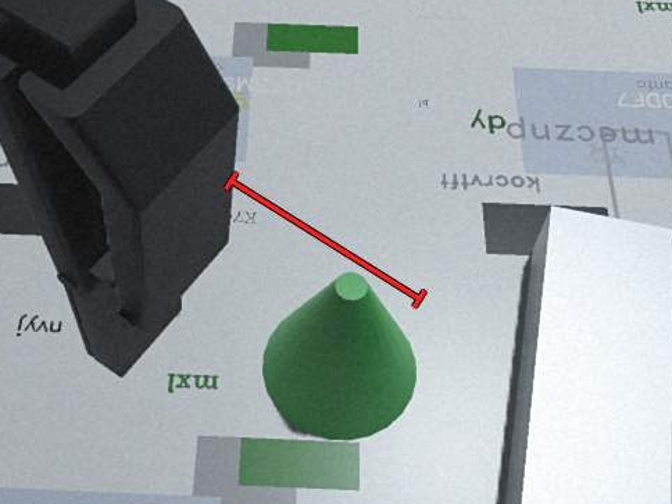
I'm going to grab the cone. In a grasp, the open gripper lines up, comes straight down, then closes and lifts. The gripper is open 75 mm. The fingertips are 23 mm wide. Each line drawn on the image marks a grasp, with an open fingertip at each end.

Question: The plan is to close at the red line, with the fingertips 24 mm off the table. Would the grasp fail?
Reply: Yes.
